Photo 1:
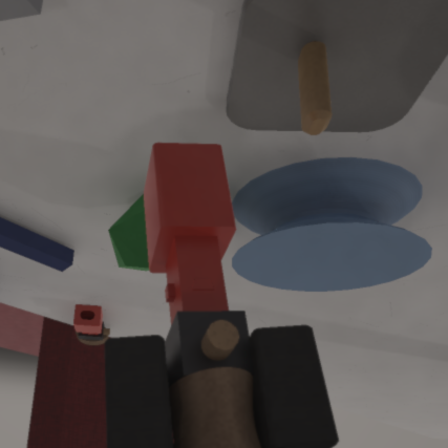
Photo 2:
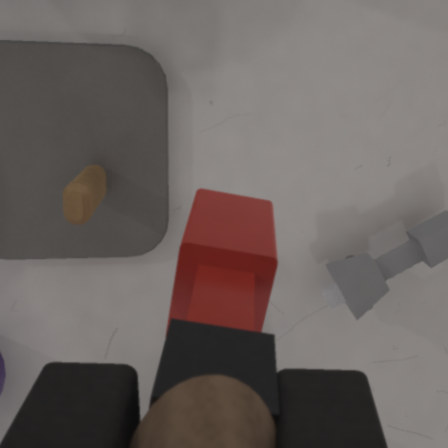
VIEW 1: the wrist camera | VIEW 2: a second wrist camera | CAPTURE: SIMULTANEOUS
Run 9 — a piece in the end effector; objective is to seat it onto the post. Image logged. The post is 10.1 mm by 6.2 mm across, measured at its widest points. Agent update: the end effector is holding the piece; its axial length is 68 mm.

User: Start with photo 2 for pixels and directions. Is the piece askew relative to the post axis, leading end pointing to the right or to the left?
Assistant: right

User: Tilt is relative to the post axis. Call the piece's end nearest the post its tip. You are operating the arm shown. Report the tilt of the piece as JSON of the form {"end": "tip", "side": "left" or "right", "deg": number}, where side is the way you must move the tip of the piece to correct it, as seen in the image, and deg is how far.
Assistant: {"end": "tip", "side": "left", "deg": 5}

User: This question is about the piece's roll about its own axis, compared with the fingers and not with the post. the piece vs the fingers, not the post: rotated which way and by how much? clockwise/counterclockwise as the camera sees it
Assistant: clockwise, 9°

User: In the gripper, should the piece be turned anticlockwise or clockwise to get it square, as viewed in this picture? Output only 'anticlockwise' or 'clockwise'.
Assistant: anticlockwise

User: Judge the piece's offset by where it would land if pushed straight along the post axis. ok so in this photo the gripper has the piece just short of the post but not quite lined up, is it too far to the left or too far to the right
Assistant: too far to the right

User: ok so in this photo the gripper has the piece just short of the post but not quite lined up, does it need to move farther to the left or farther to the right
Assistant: farther to the left

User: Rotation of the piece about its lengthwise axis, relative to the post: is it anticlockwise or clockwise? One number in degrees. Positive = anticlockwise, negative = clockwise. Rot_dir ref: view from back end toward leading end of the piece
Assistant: -9

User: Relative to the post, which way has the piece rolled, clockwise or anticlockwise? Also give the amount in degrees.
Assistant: 9 degrees clockwise

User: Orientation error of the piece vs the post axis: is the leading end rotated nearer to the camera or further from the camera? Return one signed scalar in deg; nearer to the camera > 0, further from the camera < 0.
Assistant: +10

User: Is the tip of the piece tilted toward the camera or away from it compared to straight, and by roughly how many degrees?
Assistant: Toward the camera, 10°

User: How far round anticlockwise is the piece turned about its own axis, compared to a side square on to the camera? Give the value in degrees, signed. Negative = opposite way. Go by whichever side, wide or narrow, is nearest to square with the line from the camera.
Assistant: -4
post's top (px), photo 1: [316, 127]
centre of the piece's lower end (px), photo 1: [180, 170]
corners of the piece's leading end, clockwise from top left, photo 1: [153, 141], [222, 143], [204, 196], [142, 194]
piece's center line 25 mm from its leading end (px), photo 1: [191, 260]
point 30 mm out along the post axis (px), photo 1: [324, 237]
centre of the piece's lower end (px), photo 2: [227, 236]
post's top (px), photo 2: [75, 205]
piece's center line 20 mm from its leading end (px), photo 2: [221, 292]
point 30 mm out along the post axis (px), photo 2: [34, 255]
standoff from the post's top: 15.0 mm
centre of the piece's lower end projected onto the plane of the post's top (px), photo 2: [222, 215]
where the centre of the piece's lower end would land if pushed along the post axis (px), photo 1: [182, 118]
